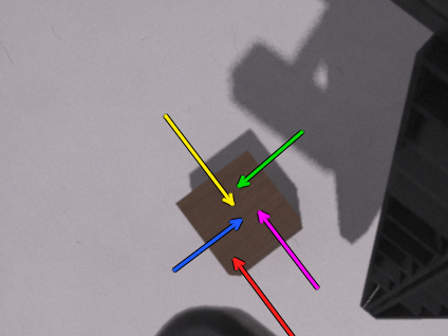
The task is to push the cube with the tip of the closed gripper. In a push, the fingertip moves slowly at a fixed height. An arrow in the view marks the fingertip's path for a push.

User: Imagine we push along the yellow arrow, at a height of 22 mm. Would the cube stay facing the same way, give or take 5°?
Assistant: Yes

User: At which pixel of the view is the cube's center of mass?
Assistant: (243, 217)

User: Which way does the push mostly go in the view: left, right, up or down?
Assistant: down

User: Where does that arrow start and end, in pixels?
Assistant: From (165, 115) to (232, 203)
